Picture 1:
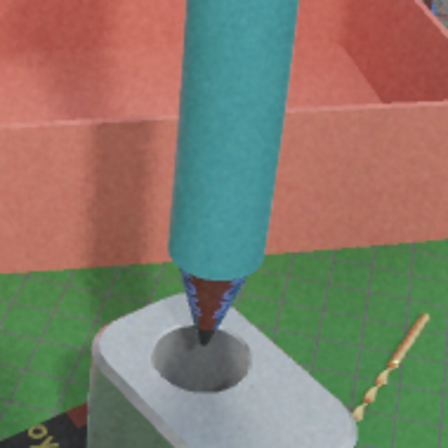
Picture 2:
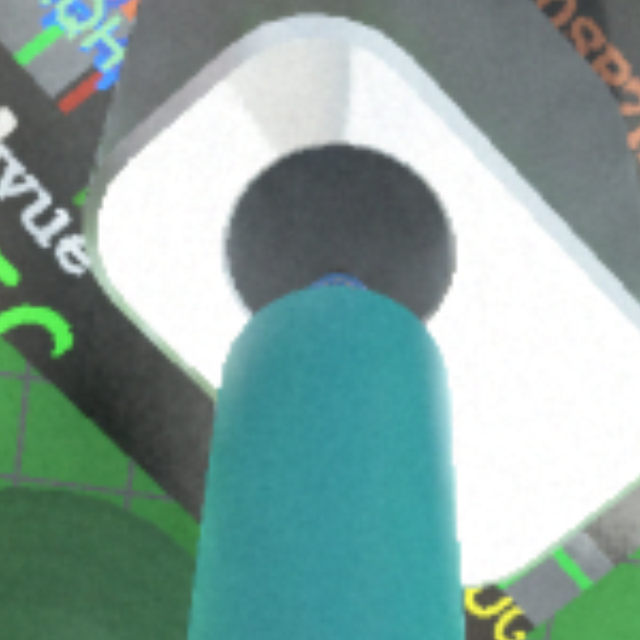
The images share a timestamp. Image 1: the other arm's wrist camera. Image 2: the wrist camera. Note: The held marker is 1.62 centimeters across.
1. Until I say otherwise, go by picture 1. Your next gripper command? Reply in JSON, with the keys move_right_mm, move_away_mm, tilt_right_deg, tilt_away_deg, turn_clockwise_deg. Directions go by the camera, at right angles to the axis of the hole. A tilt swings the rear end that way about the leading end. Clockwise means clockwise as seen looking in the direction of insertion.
{"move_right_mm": -0.1, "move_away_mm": 0.4, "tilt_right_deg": 0, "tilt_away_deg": 0, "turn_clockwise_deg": 0}
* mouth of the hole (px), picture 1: [201, 356]
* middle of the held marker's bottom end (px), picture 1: [203, 342]
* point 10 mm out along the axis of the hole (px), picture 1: [207, 314]
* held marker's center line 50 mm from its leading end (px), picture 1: [233, 97]
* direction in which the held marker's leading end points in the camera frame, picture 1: [0.03, 0.82, 0.58]
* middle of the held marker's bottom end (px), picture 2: [339, 276]
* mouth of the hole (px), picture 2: [338, 253]
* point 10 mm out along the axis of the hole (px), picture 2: [337, 303]
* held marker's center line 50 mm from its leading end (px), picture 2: [328, 595]
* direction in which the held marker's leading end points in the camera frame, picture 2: [-0.04, -0.45, 0.89]
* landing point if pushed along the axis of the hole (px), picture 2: [339, 258]
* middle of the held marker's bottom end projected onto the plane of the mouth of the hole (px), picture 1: [201, 357]
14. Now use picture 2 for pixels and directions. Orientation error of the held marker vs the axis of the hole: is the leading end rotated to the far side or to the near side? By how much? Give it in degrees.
0 deg
